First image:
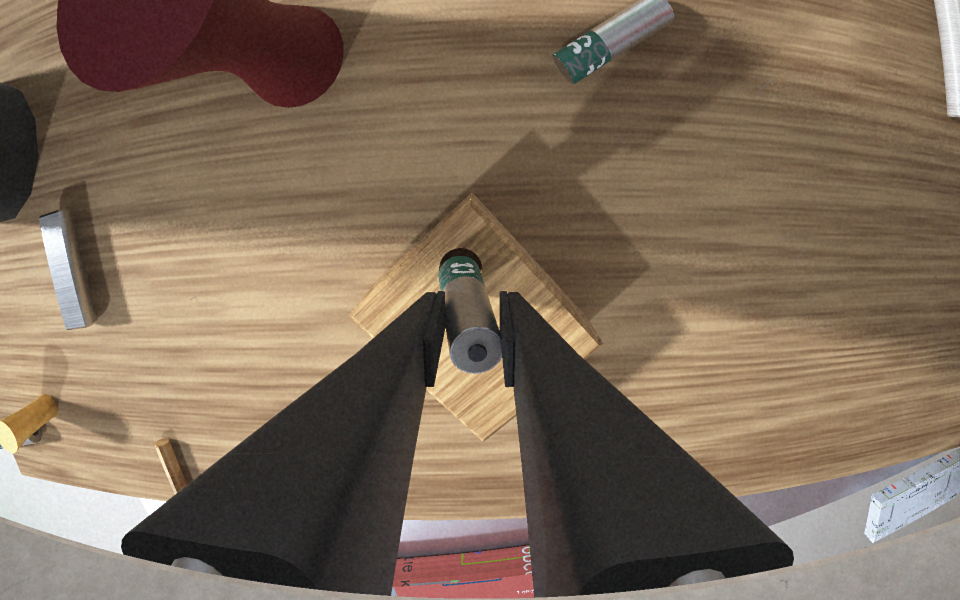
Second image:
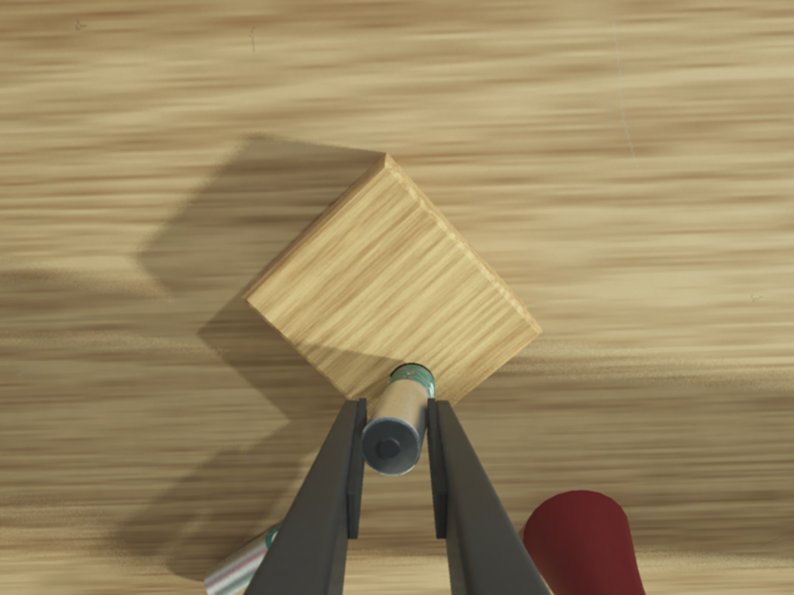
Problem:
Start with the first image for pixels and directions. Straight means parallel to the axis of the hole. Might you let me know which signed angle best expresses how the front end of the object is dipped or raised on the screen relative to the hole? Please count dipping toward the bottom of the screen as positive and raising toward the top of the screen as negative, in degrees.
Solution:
-10°
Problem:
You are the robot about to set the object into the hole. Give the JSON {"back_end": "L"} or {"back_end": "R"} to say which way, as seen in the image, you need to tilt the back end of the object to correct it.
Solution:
{"back_end": "L"}
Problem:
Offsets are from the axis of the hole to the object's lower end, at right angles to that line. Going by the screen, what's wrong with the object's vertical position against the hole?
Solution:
It's low
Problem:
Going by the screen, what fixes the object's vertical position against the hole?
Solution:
Bring it higher
